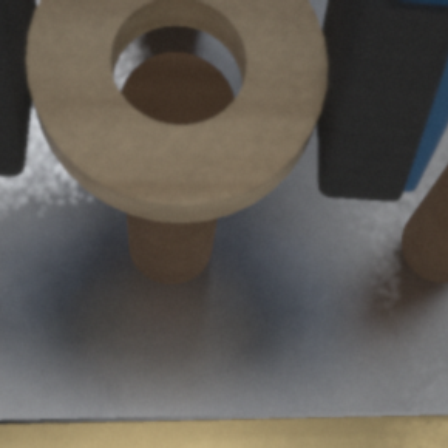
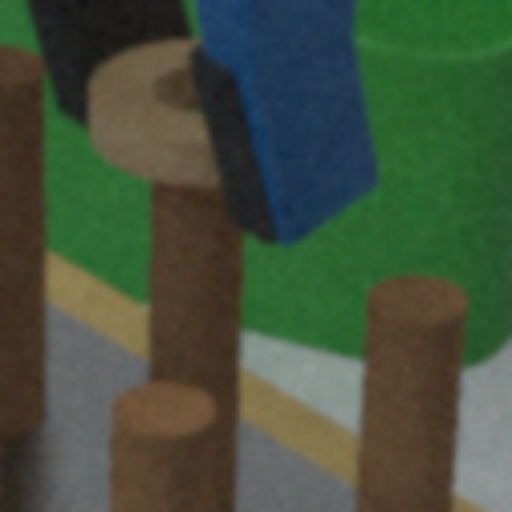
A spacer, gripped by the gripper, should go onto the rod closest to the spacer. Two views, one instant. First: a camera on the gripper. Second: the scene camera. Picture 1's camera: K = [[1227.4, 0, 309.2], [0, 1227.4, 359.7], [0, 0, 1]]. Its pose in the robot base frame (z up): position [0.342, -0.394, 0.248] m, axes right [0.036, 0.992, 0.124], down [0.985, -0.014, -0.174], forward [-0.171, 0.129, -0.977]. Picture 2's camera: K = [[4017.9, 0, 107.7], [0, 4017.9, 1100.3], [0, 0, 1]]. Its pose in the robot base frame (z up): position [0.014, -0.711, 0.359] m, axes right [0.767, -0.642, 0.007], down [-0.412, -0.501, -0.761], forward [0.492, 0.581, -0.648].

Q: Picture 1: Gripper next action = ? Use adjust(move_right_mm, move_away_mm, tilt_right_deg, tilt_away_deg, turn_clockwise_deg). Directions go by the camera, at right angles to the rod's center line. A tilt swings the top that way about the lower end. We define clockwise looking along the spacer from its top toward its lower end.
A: adjust(0.1, 0.1, 0, 0, 0)
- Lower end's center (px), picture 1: [177, 86]
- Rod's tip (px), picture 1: [177, 107]
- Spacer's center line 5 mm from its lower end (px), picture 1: [179, 63]
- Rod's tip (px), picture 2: [198, 177]
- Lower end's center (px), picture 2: [200, 134]
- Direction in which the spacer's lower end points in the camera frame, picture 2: [-0.01, 0.76, 0.65]
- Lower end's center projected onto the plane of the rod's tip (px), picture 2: [199, 177]
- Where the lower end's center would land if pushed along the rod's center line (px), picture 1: [176, 108]
